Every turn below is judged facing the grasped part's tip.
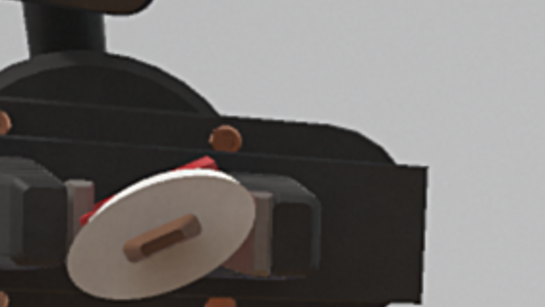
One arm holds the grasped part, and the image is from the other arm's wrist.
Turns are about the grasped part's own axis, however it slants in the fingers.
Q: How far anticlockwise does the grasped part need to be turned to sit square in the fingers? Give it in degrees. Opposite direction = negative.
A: -28
